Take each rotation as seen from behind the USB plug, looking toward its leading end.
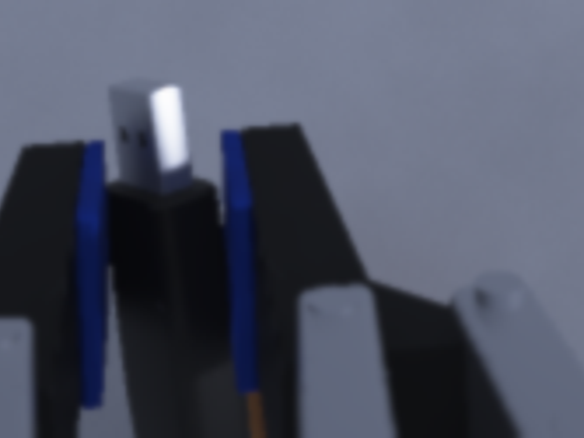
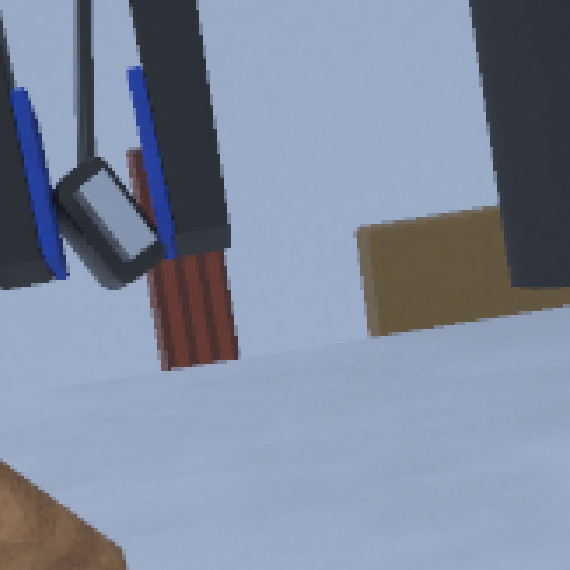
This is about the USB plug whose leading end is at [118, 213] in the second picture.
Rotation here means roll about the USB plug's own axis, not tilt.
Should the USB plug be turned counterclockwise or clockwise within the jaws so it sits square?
Counterclockwise
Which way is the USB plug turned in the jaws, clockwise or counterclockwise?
Clockwise
